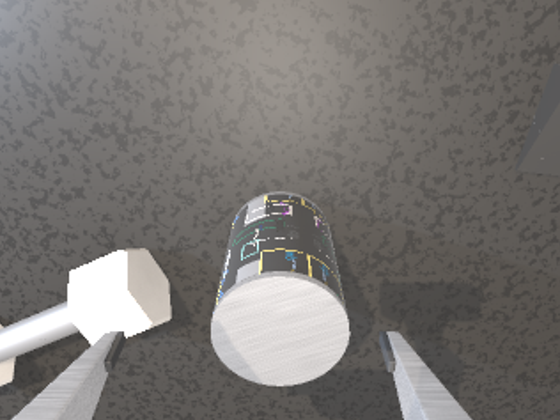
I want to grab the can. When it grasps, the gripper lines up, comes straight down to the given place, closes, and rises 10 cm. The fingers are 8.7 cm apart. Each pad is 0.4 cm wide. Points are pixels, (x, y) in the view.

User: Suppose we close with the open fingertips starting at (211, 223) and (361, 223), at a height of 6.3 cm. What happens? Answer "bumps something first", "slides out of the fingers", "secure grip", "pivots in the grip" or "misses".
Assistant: slides out of the fingers
